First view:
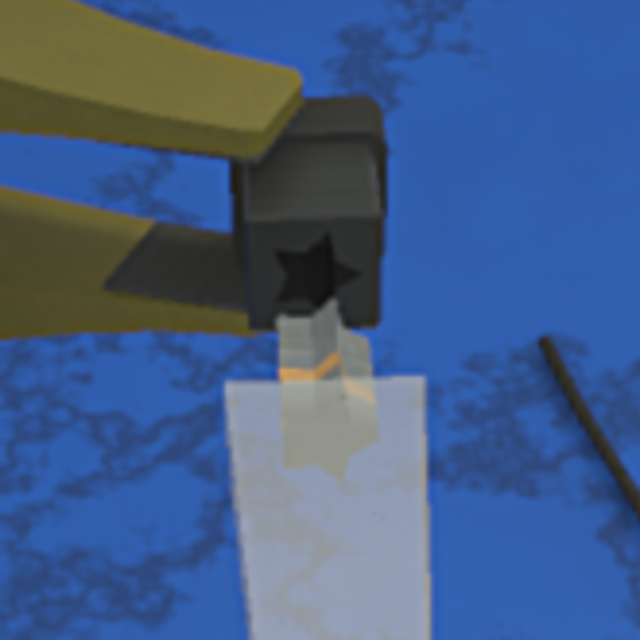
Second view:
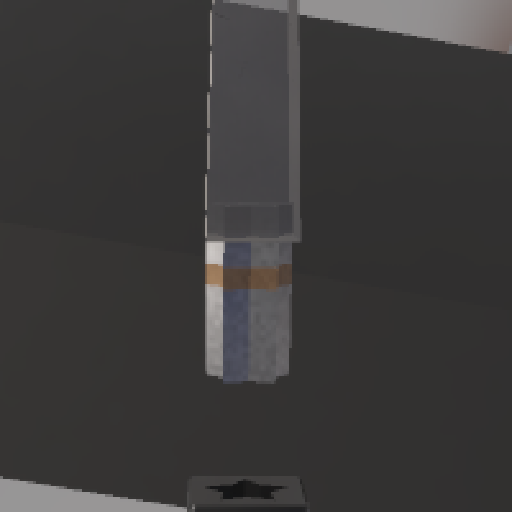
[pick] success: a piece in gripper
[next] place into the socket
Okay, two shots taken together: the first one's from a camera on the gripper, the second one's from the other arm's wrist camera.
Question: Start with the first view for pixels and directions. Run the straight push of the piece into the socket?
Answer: Yes. It's lined up and straight, so push it straight in.
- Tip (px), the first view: (318, 340)
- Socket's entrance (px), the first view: (314, 275)
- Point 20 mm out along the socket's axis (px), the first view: (321, 382)
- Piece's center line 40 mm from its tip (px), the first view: (337, 595)
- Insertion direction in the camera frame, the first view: [-0.02, -0.68, 0.74]
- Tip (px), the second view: (248, 377)
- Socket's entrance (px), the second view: (246, 490)
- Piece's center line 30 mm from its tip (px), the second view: (251, 73)
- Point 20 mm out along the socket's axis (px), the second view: (248, 305)
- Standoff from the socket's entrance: 12.5 mm
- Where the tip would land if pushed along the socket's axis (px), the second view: (246, 490)
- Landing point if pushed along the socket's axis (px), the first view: (314, 275)

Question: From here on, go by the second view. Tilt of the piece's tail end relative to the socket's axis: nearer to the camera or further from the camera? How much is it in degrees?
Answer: 0 deg
